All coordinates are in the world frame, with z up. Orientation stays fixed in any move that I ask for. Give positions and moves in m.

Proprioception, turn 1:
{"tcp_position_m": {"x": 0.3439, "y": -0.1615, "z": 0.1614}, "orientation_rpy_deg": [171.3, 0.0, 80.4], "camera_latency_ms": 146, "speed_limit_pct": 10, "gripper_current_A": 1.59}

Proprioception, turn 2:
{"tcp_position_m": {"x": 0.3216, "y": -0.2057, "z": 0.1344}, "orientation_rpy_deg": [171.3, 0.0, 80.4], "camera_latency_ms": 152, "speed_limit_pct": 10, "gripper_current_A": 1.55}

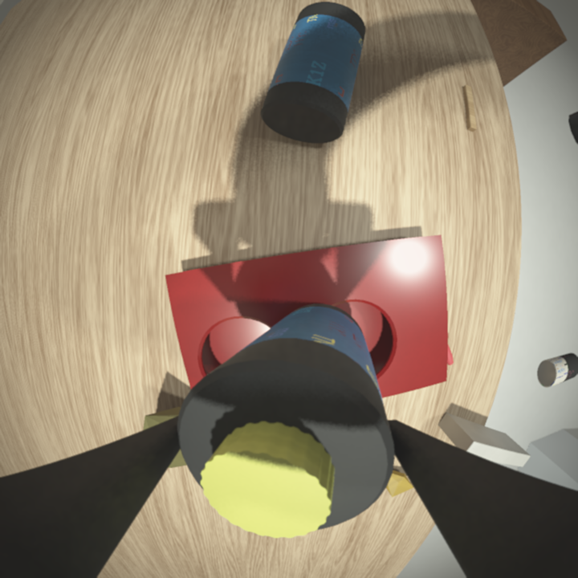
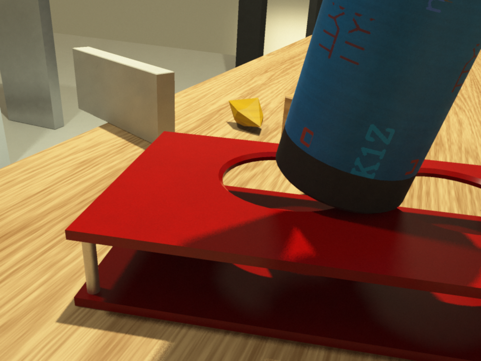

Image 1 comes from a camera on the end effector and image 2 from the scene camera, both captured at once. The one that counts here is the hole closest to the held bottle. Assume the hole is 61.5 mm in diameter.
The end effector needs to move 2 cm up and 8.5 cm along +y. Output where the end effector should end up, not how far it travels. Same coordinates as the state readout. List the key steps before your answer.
Now at {"x": 0.3216, "y": -0.2057, "z": 0.1344}
Move by {"x": 0.0000, "y": 0.0850, "z": 0.0200}
x: 0.3216 + 0.0000 = 0.3216
y: -0.2057 + 0.0850 = -0.1207
z: 0.1344 + 0.0200 = 0.1544
=> {"x": 0.3216, "y": -0.1207, "z": 0.1544}
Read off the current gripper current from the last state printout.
1.55 A
